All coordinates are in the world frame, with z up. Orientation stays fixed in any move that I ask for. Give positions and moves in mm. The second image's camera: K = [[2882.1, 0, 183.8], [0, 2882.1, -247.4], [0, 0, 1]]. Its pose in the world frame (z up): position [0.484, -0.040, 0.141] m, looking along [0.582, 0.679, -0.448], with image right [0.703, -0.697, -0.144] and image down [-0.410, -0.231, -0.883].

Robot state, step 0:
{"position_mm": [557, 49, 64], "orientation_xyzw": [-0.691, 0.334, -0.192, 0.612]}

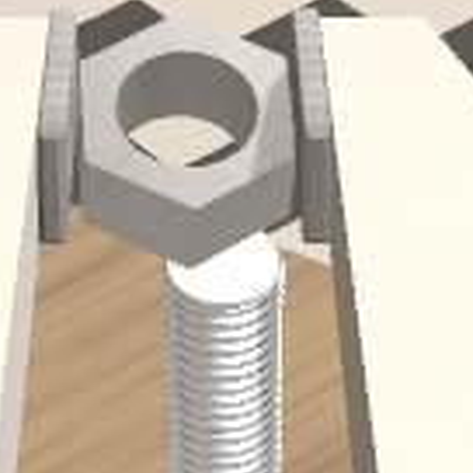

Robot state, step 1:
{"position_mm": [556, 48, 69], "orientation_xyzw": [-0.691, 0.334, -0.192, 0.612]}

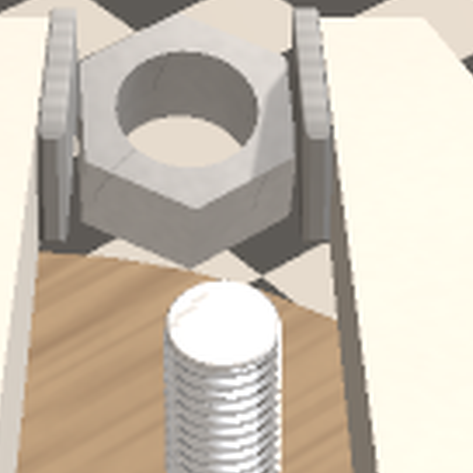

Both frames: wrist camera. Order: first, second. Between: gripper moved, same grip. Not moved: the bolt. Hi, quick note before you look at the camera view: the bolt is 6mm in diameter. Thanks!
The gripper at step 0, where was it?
[557, 49, 64]
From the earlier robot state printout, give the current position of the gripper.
[556, 48, 69]
